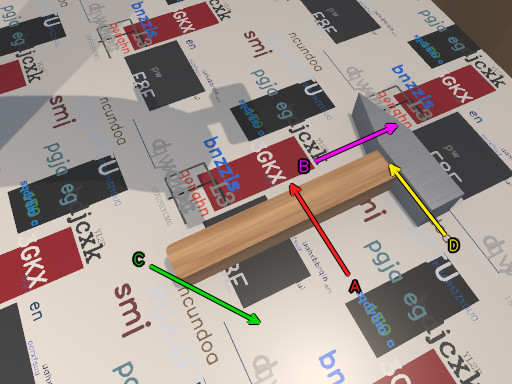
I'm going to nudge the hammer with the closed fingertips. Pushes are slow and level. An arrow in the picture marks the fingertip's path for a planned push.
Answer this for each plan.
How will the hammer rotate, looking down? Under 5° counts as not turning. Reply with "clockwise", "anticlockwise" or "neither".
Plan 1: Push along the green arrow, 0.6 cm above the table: anticlockwise
